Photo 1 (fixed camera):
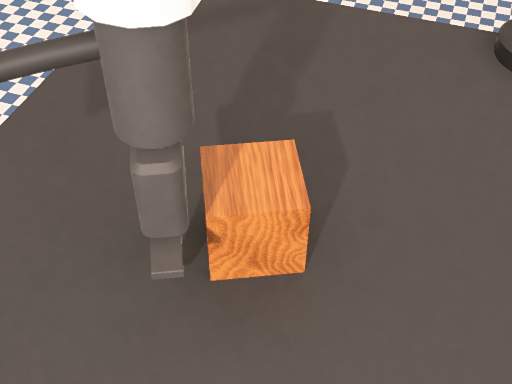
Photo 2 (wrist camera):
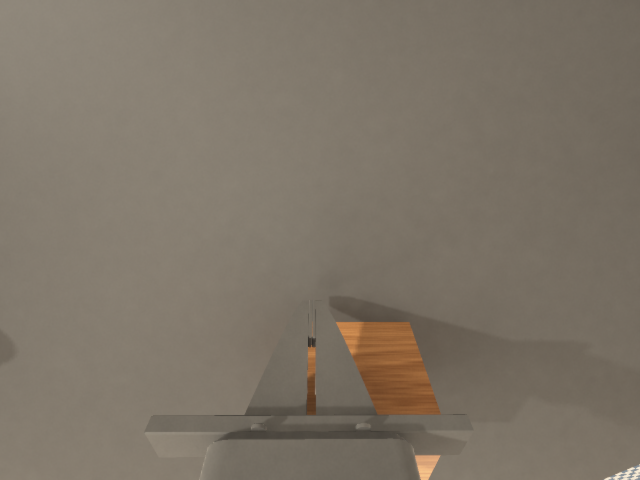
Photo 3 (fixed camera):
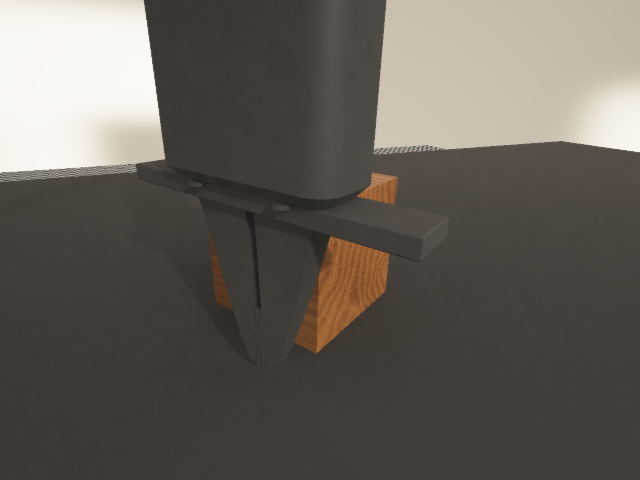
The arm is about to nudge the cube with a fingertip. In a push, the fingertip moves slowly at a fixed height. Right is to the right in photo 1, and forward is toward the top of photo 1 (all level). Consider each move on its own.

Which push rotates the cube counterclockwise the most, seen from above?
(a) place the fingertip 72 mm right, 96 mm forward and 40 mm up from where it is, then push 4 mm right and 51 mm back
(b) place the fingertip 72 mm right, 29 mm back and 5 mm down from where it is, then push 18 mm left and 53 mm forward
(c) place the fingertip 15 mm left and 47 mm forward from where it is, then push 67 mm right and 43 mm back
(c)

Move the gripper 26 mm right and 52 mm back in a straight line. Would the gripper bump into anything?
No

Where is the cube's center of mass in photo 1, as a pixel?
[252, 209]

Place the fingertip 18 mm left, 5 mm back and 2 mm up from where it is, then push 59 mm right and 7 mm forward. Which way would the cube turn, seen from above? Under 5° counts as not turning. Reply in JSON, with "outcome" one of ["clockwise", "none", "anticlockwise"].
{"outcome": "anticlockwise"}

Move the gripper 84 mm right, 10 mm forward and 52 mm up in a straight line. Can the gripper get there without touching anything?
No

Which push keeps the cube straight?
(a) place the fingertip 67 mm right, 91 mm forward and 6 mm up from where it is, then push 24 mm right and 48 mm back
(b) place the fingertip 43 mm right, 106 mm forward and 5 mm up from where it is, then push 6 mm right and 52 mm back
(b)

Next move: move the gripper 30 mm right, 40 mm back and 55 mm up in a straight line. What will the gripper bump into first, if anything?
Nothing

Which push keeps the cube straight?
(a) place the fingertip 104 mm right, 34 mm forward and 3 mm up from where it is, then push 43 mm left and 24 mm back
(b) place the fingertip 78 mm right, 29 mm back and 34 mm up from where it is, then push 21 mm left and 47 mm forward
(b)

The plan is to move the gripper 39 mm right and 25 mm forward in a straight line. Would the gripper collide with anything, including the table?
Yes
